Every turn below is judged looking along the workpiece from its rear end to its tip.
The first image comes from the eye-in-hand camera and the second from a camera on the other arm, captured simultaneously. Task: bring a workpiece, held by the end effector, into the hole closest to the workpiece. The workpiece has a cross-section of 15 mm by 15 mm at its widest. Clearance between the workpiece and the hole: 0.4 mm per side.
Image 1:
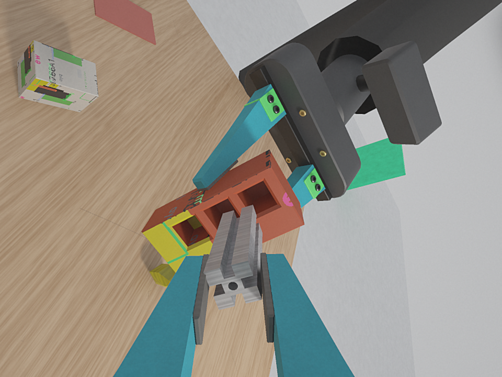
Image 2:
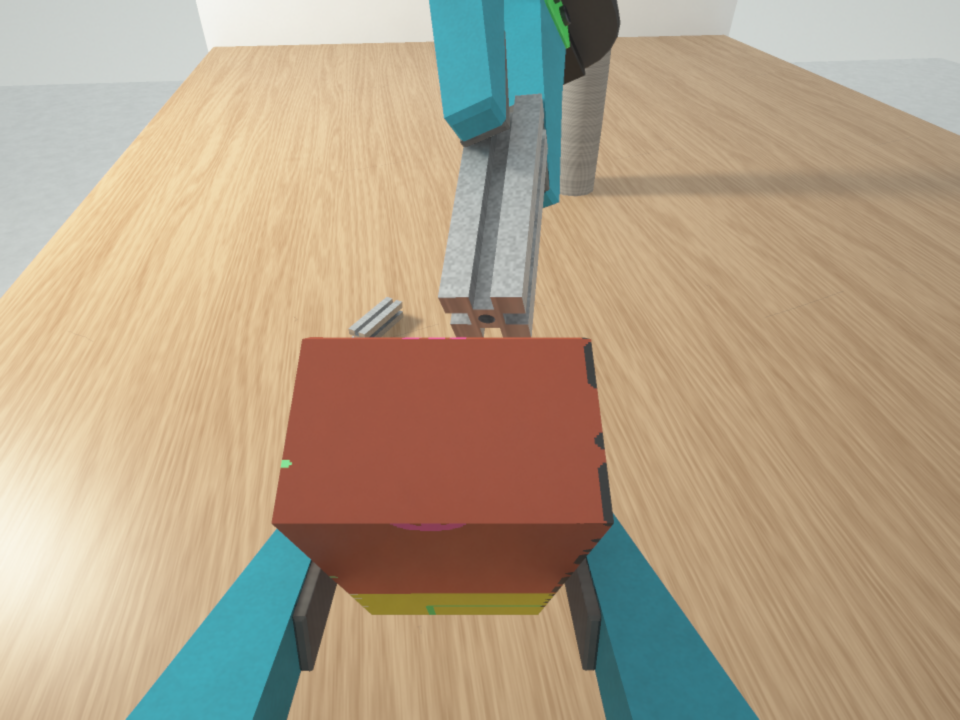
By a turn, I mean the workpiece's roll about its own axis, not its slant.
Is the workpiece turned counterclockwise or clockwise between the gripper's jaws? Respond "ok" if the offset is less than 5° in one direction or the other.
counterclockwise

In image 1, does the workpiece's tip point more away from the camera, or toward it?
away

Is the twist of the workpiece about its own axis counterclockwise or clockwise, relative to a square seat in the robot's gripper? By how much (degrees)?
17° counterclockwise
